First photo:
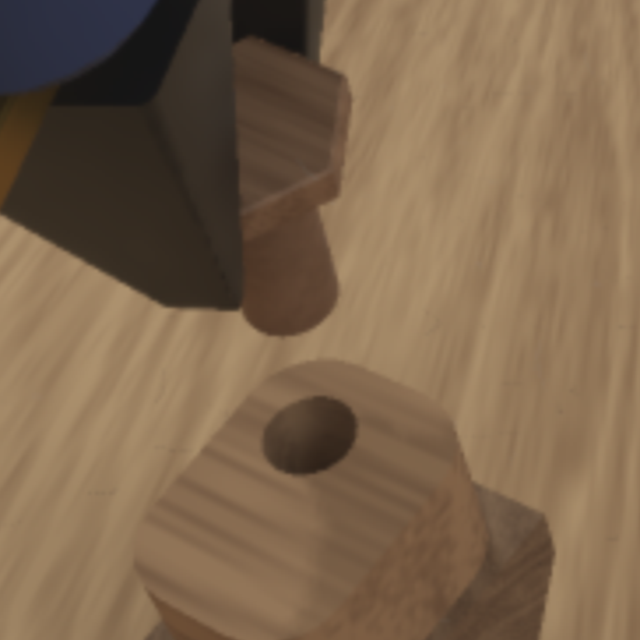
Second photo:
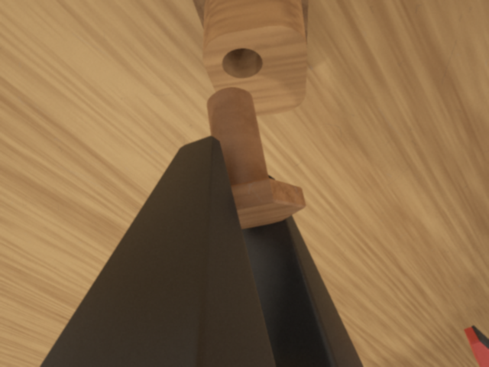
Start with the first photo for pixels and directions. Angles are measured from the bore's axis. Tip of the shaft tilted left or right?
Left
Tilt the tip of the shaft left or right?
Right
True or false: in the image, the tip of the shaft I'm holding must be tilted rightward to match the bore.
True
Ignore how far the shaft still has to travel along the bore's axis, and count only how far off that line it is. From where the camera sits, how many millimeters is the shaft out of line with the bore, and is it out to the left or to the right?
4.7 mm, to the right
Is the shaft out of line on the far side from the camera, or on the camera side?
On the far side from the camera, 6.9 mm.
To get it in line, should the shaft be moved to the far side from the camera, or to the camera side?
To the camera side, 6.9 mm.
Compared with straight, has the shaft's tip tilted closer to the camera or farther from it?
Farther from the camera.
